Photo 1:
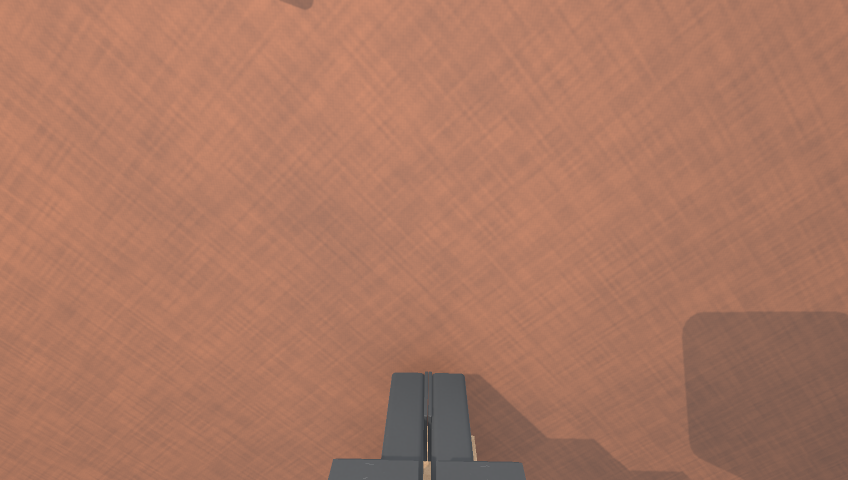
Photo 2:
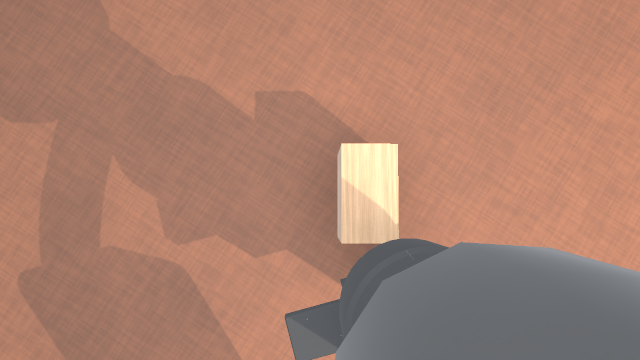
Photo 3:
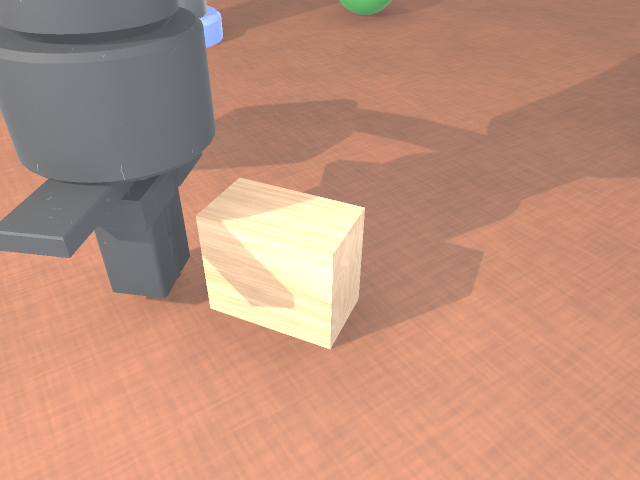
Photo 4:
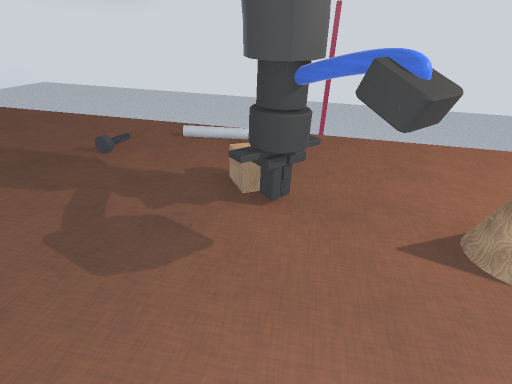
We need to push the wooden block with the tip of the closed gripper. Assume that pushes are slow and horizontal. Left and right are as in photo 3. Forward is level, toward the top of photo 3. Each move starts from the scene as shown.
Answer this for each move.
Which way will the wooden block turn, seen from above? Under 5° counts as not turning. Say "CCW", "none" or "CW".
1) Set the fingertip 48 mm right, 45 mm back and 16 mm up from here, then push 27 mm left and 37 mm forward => CW
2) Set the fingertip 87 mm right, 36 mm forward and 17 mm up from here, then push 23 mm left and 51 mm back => CW
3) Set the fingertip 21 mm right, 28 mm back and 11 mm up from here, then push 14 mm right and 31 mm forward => CW
